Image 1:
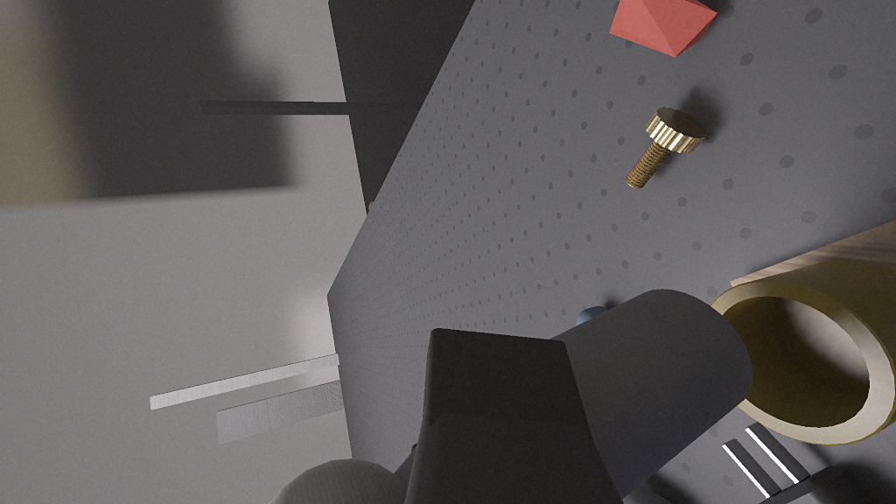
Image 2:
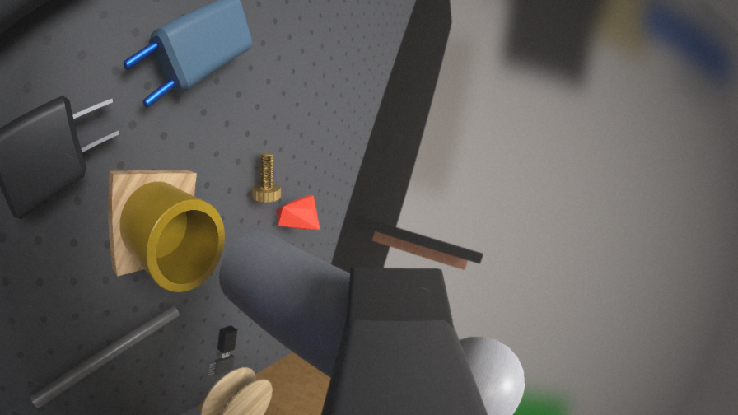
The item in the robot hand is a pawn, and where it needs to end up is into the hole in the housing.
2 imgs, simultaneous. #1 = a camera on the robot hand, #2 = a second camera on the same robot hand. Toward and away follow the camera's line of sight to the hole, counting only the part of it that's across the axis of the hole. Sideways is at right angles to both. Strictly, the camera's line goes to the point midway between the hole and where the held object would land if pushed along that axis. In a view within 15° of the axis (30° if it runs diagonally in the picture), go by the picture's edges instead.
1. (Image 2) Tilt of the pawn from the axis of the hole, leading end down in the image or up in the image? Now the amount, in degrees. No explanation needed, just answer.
up, 5.0 degrees

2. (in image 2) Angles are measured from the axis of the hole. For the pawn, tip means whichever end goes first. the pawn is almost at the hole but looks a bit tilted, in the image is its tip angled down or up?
its tip is angled up.

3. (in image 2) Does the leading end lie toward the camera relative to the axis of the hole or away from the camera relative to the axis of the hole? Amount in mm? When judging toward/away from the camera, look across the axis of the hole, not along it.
away, 7 mm

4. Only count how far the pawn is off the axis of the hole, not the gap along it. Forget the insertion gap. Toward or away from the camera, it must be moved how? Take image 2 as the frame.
Toward the camera

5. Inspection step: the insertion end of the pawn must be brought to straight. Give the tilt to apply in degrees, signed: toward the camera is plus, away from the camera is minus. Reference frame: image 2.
7.2°

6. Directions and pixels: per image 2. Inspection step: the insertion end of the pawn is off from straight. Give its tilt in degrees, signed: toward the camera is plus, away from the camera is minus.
-7.2°

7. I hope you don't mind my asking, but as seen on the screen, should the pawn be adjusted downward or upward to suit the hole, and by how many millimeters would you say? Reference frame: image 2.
Downward, 6 mm

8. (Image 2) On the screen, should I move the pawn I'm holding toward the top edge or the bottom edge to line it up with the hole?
bottom
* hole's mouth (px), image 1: (780, 359)
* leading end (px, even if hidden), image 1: (680, 348)
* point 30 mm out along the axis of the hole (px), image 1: (696, 394)
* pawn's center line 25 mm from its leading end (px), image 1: (603, 397)
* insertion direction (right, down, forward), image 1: [0.92, -0.13, 0.38]
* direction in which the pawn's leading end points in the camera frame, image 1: [0.86, -0.27, 0.43]
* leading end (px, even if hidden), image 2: (252, 267)
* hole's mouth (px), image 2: (189, 248)
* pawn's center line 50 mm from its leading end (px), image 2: (375, 342)
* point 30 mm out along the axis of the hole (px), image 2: (239, 281)
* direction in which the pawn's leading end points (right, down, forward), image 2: [-0.85, -0.28, 0.45]
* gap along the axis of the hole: 27 mm
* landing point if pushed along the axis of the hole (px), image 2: (207, 241)
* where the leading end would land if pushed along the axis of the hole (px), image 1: (754, 323)
